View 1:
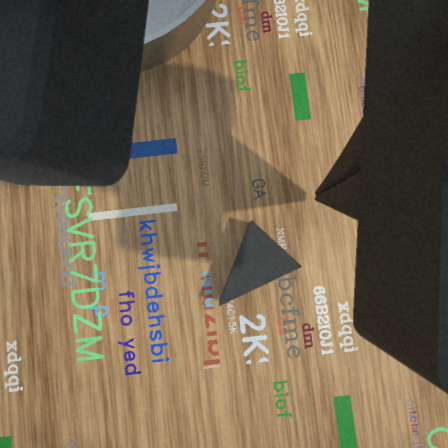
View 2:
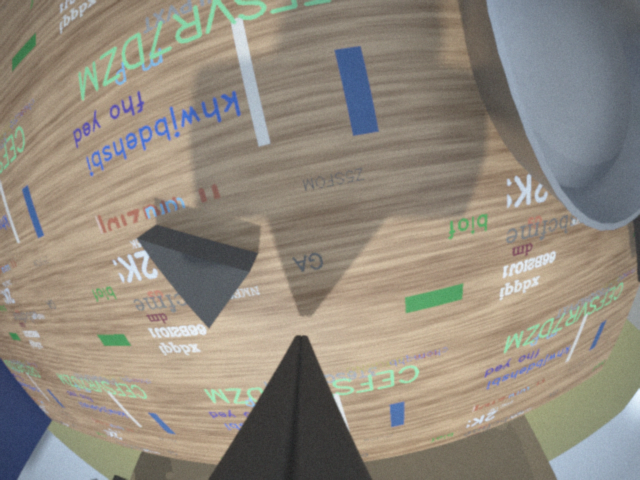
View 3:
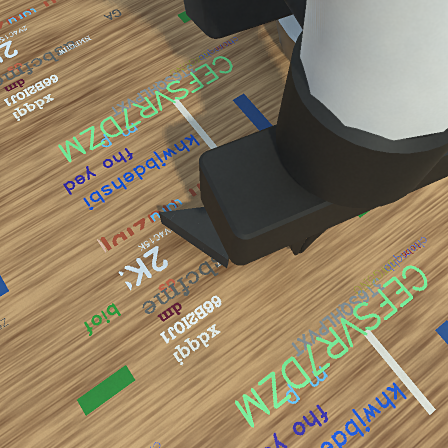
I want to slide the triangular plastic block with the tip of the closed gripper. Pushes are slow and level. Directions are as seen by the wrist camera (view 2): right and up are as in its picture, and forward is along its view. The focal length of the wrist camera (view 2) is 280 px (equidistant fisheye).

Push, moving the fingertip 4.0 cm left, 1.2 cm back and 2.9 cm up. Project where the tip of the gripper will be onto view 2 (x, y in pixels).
(214, 283)

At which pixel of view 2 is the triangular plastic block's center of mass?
(202, 272)

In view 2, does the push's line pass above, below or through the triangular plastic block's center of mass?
Through it

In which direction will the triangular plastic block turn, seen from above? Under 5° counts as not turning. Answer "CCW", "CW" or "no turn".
no turn
